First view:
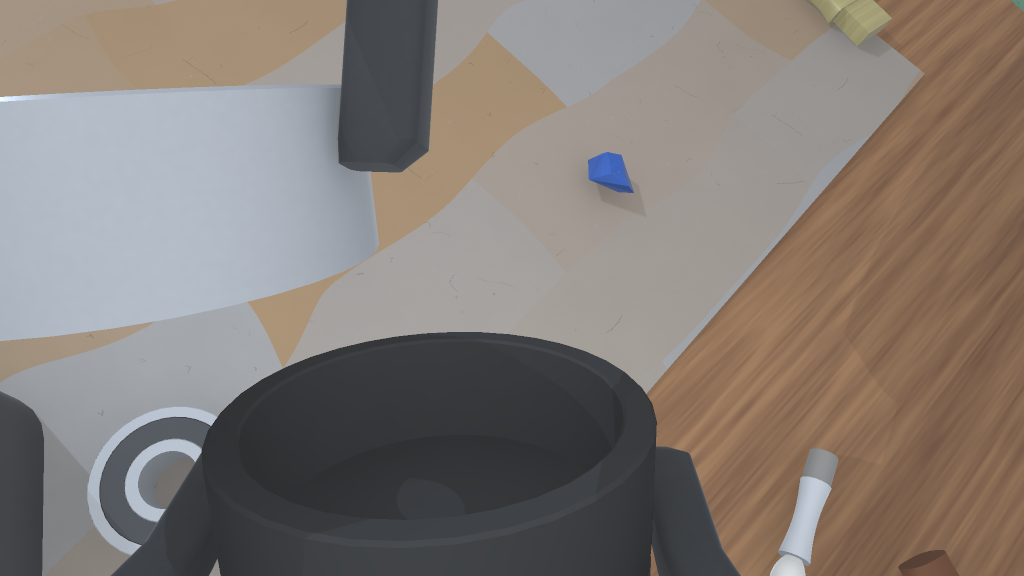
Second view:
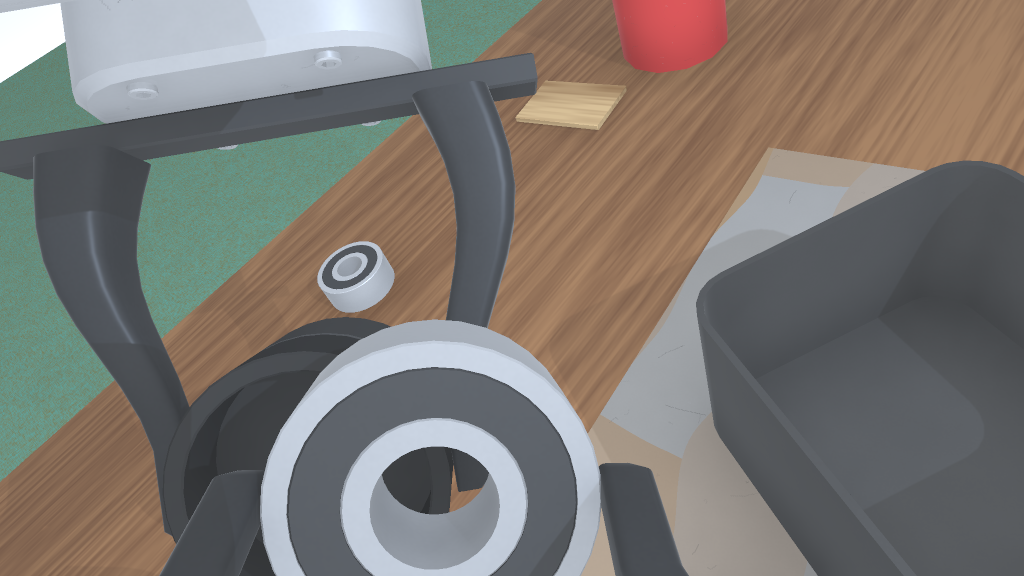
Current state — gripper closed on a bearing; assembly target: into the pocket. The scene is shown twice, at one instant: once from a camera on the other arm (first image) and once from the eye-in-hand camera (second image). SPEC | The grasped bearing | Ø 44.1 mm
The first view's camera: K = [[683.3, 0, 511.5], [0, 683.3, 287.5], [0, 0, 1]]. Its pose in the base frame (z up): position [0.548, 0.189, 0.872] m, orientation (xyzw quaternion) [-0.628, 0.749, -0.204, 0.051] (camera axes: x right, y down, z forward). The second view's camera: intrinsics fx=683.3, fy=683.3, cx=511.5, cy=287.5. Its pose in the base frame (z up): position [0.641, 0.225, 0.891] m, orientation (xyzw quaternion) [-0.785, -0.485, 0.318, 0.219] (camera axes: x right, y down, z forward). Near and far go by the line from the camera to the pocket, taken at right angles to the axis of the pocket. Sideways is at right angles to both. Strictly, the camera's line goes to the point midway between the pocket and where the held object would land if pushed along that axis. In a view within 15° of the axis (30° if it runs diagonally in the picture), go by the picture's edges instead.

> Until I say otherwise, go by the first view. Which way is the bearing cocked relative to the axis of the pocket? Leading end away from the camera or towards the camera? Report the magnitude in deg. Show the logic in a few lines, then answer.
Leading end at (156, 267)
10 mm back along its center line: (134, 166)
If it were straight, that would be at (138, 166)
The difference has a component of 0.8 px away from the camera
At about 2.25 px/mm, that's 0.8 / 2.25 = 0.4 mm
Its rear end leans asin(0.4 / 10) = 2° that way, so its leading end points towards the camera
Answer: Towards, 2 degrees

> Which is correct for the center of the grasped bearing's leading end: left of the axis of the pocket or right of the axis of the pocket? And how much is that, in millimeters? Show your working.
Leading end at (156, 267), pocket at (436, 405)
Gap along the axis ≈ 19.8 mm
Pushed straight in, it lands at (187, 443)
Its miss has a component of 251.4 px left
Scale that way ≈ 9.19 px/mm
Offset = 251.4 / 9.19 = 27.4 mm
Answer: Left, 27.4 mm

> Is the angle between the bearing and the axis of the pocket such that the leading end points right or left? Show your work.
Leading end at (156, 267)
10 mm back along its center line: (134, 166)
If it were straight, that would be at (138, 166)
The difference has a component of 4.4 px left
At about 11.58 px/mm, that's 4.4 / 11.58 = 0.4 mm
Its rear end leans asin(0.4 / 10) = 2° that way, so its leading end points right
Answer: Right

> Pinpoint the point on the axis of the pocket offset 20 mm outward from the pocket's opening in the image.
(426, 241)

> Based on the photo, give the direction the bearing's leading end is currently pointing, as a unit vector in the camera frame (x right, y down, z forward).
[0.07, 0.96, 0.26]

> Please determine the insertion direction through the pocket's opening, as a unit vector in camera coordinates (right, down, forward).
[0.02, 0.96, 0.28]

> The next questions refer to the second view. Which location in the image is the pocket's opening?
(308, 491)

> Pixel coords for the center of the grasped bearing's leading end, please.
(435, 462)

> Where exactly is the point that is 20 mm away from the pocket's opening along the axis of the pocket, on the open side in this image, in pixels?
(276, 545)

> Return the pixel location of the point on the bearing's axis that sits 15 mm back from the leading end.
(435, 505)

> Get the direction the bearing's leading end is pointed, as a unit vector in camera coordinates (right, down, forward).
[-0.10, -0.12, 0.99]

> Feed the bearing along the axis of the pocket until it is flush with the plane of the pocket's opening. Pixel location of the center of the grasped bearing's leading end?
(441, 422)

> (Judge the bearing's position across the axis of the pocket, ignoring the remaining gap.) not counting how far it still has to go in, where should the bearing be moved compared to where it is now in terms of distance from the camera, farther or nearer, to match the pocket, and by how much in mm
farther, 20.8 mm

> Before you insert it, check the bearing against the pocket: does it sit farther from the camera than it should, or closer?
Closer

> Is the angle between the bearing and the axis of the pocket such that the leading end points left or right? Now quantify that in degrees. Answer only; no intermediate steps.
Left, 3 degrees

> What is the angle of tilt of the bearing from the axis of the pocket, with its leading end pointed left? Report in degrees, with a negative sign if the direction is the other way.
3
